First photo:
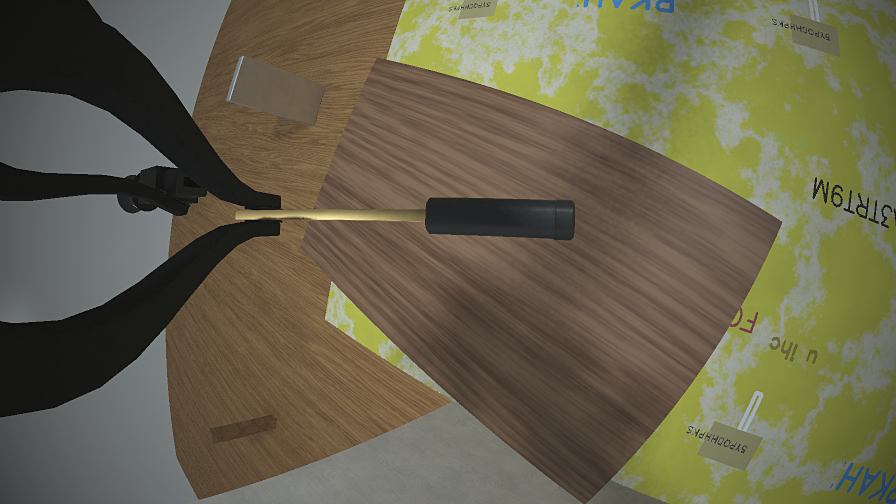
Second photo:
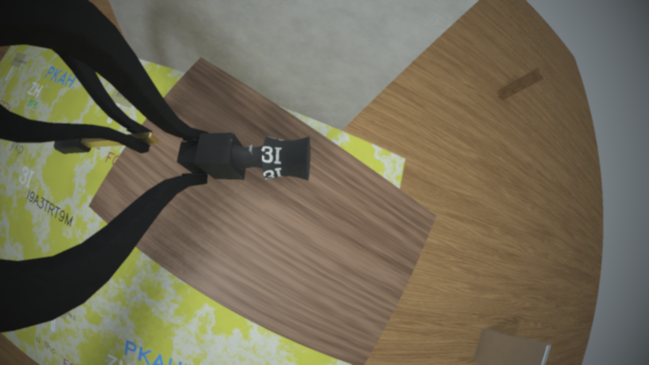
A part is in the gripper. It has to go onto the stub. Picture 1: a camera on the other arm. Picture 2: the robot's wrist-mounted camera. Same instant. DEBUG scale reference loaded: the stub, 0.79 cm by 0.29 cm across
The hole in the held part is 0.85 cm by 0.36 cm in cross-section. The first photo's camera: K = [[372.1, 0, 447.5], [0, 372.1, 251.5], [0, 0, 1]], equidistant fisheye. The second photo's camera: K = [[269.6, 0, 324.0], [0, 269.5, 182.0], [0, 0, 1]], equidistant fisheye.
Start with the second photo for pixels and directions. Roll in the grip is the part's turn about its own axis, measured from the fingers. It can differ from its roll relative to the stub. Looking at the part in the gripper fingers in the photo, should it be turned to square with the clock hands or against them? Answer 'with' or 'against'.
against
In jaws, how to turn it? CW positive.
-20°
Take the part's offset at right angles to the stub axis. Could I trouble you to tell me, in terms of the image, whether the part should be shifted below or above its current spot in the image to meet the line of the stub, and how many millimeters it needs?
Above, 9.8 mm
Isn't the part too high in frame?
No
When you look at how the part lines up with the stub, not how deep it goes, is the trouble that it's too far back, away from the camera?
No
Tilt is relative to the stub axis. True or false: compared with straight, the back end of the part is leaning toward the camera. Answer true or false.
false
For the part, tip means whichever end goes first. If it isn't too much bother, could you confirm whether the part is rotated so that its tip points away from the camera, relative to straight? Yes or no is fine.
No
